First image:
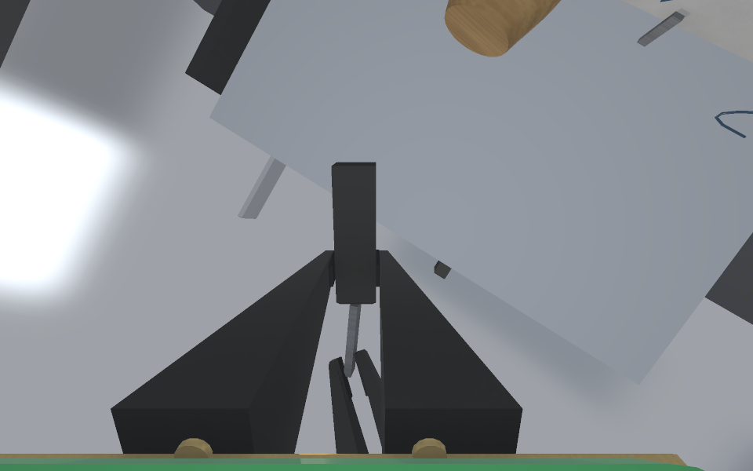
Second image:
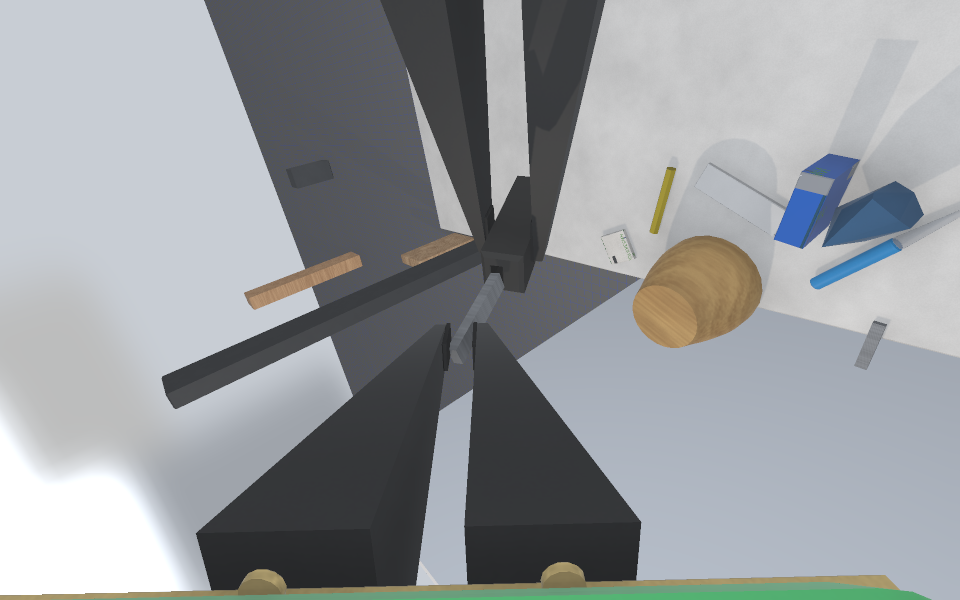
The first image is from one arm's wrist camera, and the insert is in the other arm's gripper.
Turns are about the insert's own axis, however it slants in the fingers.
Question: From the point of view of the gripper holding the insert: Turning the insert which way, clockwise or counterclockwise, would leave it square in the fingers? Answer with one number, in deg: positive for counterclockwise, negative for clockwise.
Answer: -17
